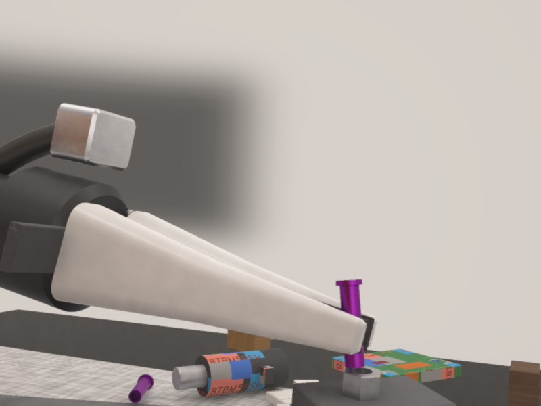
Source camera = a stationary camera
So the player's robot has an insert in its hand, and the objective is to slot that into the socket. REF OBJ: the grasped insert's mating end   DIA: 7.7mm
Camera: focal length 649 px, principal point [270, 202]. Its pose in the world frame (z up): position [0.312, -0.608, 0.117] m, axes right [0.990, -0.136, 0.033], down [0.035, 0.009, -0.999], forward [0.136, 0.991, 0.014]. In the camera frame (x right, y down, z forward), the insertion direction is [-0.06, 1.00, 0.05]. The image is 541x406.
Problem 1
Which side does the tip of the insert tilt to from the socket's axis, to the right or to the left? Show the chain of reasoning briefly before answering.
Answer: Tip at [355, 366]
30 mm back along its center line: [349, 287]
If it were straight, that would be at [360, 289]
The difference has a component of 11.0 px to the left
At about 2.63 px/mm, that's 11.0 / 2.63 = 4.2 mm
Its tail end leans asin(4.2 / 30) = 8° that way, so its tip points to the right
Answer: right
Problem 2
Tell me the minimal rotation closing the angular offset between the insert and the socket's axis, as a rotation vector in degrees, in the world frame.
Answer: [12, 5, 0]
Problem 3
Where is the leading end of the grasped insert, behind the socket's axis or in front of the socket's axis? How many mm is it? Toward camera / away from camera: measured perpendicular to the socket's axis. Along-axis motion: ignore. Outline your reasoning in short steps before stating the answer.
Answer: Tip at [355, 366], socket at [362, 370]
Gap along the axis ≈ 1.0 mm
Pushed straight in, it lands at [354, 369]
Its miss has a component of 0.7 px away from the viewer
Scale that way ≈ 0.79 px/mm
Offset = 0.7 / 0.79 = 0.9 mm
Answer: 0.9 mm behind
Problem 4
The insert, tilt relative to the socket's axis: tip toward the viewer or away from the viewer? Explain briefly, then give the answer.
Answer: Tip at [355, 366]
30 mm back along its center line: [349, 287]
If it were straight, that would be at [360, 289]
The difference has a component of 2.3 px away from the viewer
At about 0.46 px/mm, that's 2.3 / 0.46 = 5.0 mm
Its tail end leans asin(5.0 / 30) = 10° that way, so its tip points toward the viewer
Answer: toward
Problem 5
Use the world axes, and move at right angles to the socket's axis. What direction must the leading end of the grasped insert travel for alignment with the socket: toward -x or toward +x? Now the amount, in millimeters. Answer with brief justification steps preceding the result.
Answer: Move to the right ≈ 2.8 mm, along [0.96, -0.28, -0.04]
Move away from the viewer ≈ -0.9 mm, along [0.29, 0.96, 0.06]
x: 2.8 × 0.96 + -0.9 × 0.29 = 2.4 mm
Answer: 2.4 mm +x
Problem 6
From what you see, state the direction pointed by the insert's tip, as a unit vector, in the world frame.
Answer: [0.07, -0.13, -0.99]
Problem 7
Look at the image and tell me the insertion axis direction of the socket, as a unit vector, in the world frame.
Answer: [-0.02, 0.07, -1.00]
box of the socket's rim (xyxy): [351, 367, 372, 374]
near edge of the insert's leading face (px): [354, 368]
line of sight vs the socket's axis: 73°
